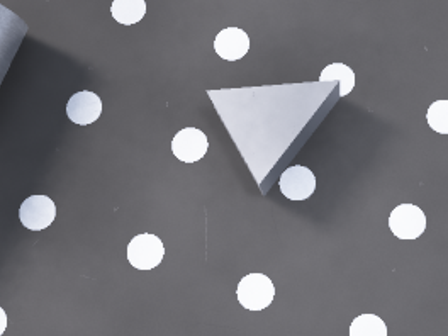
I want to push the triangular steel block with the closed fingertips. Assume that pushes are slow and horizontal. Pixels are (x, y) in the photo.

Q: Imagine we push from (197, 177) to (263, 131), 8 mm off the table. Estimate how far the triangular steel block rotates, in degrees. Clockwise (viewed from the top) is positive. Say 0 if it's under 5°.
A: 0

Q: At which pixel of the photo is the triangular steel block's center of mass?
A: (270, 125)

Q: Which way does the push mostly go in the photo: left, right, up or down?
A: right
